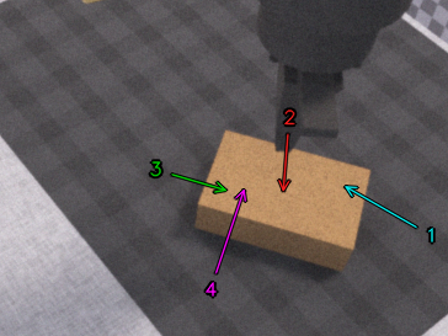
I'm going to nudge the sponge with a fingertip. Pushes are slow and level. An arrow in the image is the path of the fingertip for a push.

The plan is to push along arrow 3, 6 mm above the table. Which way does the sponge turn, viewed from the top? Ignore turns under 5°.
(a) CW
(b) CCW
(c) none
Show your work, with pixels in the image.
The push goes from (171, 174) to (225, 190).
In the image, it goes mostly right.
The center of mass is at (282, 198). Projected to the push's height, it's at (280, 205).
The push's line passes through the center of mass.
Pushing right, through the center of mass, slides it with almost no turn.
Answer: c
